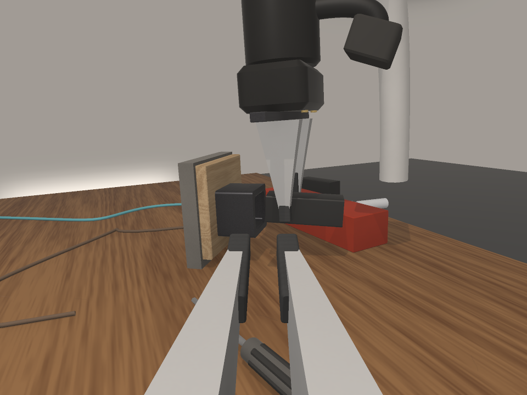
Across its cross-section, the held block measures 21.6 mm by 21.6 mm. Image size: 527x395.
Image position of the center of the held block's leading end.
[267, 205]
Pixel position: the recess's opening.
[260, 209]
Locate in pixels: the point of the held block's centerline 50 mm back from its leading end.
[330, 209]
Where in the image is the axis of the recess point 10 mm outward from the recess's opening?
[272, 210]
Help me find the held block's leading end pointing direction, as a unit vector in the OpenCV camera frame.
[-0.99, -0.06, 0.14]
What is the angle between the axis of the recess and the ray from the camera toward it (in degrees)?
74°
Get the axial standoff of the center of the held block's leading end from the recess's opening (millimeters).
5 mm
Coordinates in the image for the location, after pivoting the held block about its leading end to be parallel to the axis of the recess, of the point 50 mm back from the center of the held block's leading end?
[330, 207]
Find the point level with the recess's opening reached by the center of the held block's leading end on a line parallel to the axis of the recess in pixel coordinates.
[261, 205]
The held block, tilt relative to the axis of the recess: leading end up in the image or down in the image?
Up
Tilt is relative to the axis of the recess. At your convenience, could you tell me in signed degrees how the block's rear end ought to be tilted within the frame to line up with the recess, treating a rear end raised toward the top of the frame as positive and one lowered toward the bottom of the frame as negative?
+2°
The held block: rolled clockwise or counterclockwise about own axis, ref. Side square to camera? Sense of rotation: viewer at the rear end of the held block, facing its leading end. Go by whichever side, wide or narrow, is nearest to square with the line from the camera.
Counterclockwise
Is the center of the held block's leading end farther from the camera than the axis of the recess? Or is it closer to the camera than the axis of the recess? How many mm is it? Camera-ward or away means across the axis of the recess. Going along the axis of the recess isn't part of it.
Unclear from this view: probably between 7 mm closer and 5 mm farther. A closer look or another angle would help.
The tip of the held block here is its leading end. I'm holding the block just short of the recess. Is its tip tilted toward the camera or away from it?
Toward the camera.
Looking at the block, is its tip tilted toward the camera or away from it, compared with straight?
toward
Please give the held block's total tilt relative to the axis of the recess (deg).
8°
